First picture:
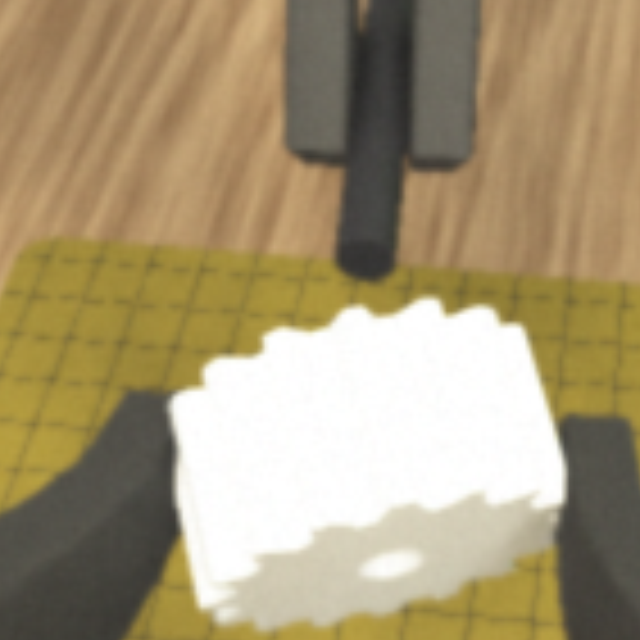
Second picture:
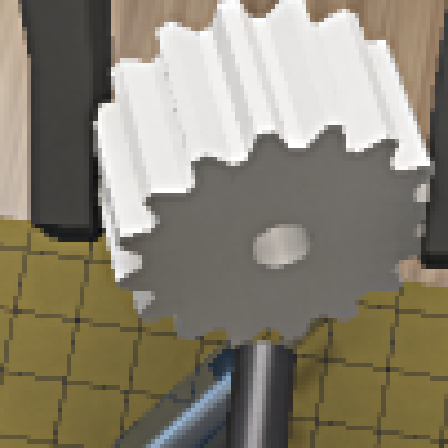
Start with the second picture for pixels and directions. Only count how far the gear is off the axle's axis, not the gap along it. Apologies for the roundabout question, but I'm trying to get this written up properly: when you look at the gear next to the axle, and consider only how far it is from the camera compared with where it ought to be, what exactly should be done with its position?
Move it closer to the camera

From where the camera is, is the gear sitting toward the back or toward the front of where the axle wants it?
back

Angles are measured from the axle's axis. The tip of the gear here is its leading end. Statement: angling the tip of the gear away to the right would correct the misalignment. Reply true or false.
false

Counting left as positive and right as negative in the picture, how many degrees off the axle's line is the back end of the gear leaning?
17°

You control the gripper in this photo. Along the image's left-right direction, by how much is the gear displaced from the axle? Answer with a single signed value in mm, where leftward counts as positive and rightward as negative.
-1 mm

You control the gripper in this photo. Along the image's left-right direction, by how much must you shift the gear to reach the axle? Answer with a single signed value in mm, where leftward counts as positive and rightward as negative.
+1 mm

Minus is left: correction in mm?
-1 mm

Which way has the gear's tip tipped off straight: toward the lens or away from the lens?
Toward the lens, by 13°.
